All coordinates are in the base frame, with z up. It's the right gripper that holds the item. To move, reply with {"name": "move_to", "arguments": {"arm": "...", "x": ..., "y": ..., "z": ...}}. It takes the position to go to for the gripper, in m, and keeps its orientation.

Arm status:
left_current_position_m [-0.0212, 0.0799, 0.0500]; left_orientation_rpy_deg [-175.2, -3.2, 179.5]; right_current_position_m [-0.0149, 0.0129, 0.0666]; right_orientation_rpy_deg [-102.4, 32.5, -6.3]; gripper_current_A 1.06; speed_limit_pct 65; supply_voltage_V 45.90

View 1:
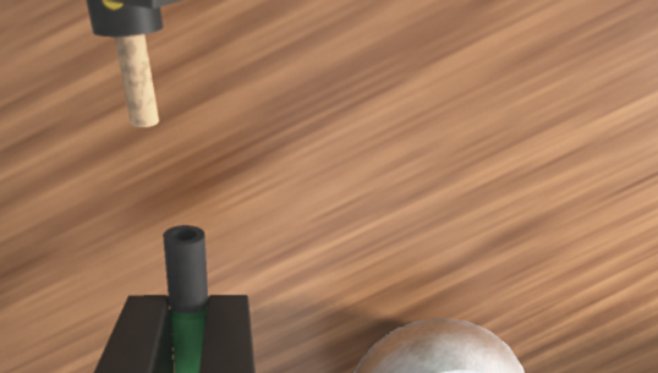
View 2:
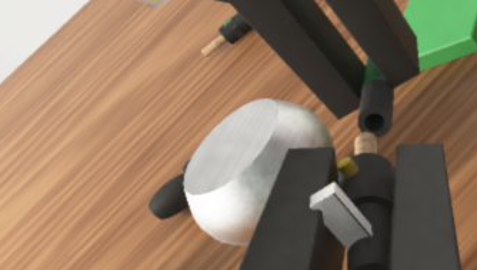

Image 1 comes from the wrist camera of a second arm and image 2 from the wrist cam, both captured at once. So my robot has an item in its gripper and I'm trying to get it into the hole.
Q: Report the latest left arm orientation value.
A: [-175.2, -3.2, 179.5]
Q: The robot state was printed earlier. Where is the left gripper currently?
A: [-0.0212, 0.0799, 0.0500]
